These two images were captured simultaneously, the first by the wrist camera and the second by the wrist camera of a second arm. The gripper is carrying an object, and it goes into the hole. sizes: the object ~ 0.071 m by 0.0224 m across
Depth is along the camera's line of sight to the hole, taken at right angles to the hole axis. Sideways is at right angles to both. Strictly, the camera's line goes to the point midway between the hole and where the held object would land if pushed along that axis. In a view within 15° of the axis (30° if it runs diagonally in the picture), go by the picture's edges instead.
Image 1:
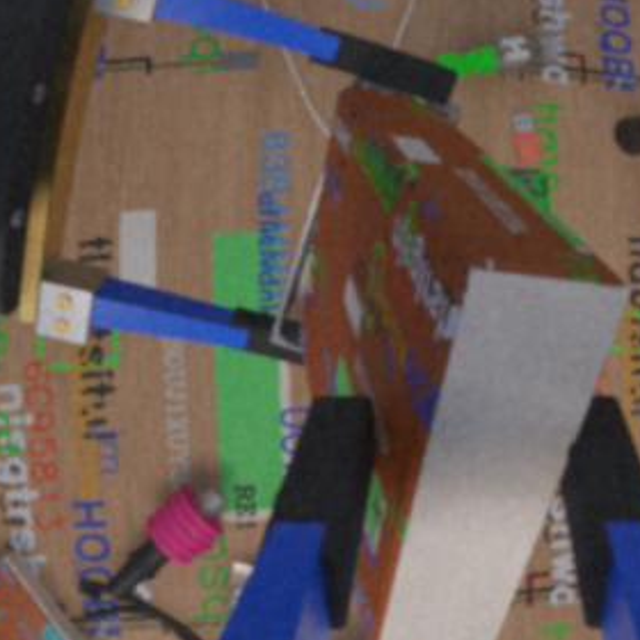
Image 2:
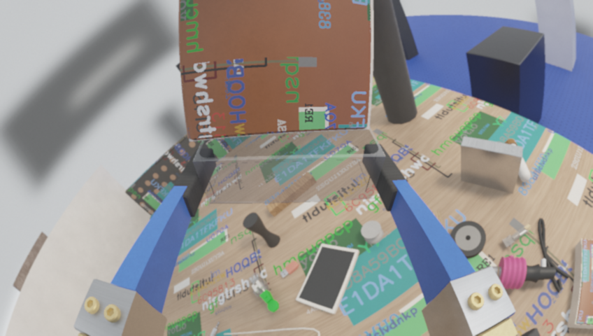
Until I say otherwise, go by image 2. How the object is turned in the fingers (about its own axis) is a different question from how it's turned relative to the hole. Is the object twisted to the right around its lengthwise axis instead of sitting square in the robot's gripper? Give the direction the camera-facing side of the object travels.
no

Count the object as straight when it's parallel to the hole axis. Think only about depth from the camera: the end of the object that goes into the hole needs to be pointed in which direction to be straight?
Away from the camera

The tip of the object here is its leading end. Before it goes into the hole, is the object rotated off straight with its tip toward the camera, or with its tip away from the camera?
It's rotated with its tip toward the camera.

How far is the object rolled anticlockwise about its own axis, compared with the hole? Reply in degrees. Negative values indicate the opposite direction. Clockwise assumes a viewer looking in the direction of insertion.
9

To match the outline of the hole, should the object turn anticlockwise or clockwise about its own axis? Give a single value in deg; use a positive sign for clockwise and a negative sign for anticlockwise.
9

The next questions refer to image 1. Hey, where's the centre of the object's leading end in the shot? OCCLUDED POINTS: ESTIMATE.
(358, 225)

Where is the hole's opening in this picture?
(356, 234)

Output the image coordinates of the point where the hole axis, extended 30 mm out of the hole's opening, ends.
(338, 271)

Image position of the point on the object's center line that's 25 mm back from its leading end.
(375, 265)

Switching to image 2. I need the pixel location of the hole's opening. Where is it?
(288, 136)

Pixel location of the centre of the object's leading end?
(278, 127)

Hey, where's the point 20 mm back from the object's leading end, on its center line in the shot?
(277, 77)

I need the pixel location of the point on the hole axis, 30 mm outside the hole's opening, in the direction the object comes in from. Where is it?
(287, 67)

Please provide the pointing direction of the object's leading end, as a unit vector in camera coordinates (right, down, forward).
[0.01, 0.91, 0.41]

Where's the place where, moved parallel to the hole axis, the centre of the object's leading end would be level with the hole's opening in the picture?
(279, 137)

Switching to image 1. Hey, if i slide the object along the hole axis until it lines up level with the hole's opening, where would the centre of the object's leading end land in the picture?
(360, 221)
